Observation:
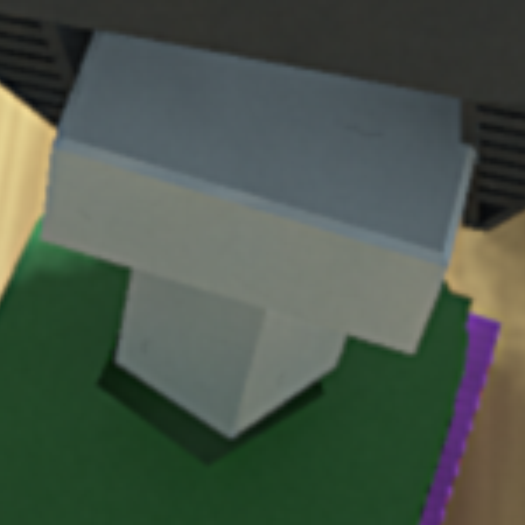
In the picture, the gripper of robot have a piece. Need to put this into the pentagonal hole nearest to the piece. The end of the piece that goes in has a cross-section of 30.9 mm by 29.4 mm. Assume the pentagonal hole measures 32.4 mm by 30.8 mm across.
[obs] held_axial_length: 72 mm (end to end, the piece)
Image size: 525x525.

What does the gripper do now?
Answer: Swing the piece's tail end 5.2 degrees left, pivoting on its leading end. Twist it 4.2 degrees clockwise, as seen from its tail end. Shift the piece 1.6 mm left and 0.6 mm towards the camera. Then guide it straight in.
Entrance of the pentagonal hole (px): (211, 356)
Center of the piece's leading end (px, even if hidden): (223, 334)
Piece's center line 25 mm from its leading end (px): (246, 245)
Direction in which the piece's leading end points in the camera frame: [-0.11, 0.61, 0.78]
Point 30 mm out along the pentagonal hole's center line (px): (217, 245)
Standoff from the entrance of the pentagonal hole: 5.4 mm
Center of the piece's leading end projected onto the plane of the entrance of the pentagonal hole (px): (222, 353)
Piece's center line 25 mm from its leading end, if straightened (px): (229, 240)
